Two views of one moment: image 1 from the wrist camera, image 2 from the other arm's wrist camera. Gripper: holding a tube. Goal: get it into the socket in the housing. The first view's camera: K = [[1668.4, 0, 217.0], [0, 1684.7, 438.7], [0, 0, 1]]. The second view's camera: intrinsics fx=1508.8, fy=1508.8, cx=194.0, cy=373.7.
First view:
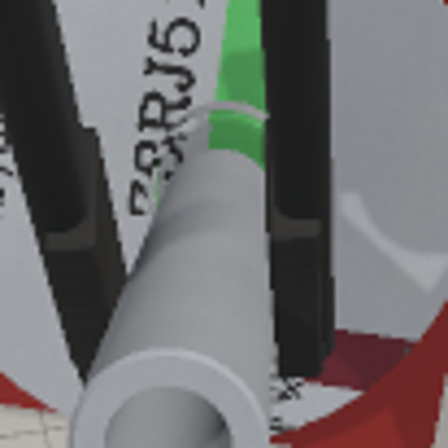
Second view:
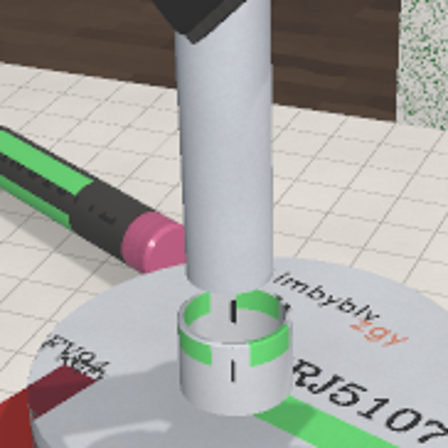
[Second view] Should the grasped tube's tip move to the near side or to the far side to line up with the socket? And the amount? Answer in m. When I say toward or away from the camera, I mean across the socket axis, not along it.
0.000 m
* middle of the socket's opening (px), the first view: x=221, y=191
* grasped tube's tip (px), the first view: x=219, y=208
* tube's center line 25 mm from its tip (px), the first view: x=211, y=246
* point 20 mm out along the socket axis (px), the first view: x=215, y=217
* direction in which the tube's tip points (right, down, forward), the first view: [0.04, -0.31, 0.95]
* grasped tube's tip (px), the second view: x=229, y=271
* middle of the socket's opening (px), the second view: x=234, y=313
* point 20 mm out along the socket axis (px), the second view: x=232, y=216
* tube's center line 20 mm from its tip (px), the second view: x=226, y=170
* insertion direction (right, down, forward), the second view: [0.03, 0.82, 0.57]
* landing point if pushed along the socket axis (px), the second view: x=230, y=312
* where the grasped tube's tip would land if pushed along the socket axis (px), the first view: x=222, y=197
